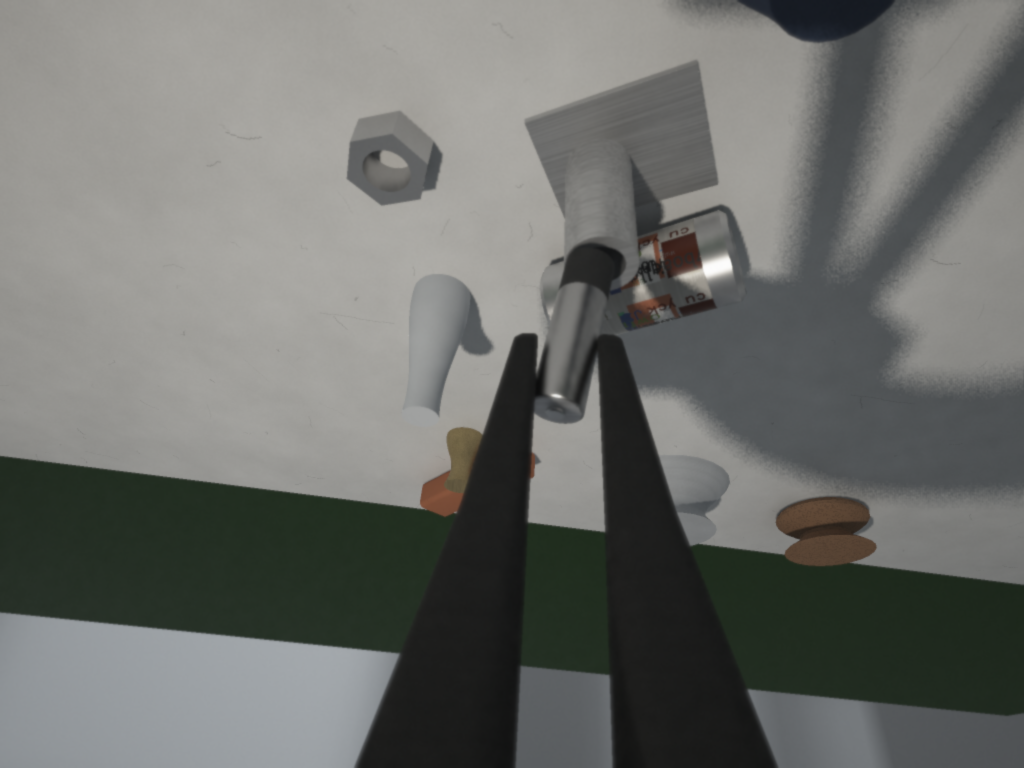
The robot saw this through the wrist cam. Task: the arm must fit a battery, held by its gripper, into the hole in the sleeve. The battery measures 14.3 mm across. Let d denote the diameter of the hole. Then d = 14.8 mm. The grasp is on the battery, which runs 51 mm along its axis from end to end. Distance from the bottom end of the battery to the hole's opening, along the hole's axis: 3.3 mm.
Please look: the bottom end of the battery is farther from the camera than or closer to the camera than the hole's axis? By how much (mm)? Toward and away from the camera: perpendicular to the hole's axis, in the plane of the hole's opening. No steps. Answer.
closer, 4 mm
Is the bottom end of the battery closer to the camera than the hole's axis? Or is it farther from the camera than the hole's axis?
closer
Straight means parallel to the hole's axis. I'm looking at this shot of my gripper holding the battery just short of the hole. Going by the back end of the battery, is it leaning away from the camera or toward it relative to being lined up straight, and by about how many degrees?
Away from the camera, 3.9°
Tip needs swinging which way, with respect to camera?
Away from the camera.
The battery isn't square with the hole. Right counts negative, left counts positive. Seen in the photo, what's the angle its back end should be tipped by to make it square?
-10.6°
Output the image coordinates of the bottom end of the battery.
(590, 264)
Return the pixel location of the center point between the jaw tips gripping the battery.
(567, 340)
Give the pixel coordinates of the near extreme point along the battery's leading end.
(589, 246)
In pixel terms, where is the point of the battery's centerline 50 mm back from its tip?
(556, 410)
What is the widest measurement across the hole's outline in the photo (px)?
50 px
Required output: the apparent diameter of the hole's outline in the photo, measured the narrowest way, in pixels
36 px
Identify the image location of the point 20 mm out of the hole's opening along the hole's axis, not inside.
(602, 314)
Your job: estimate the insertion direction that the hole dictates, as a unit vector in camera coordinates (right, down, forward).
[0.06, -0.81, 0.59]
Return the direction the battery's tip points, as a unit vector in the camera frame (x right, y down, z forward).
[0.23, -0.84, 0.50]
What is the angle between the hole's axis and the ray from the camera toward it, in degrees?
43.3°
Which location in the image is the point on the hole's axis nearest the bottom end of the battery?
(601, 273)
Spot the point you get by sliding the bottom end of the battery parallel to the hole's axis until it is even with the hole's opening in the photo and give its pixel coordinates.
(590, 256)
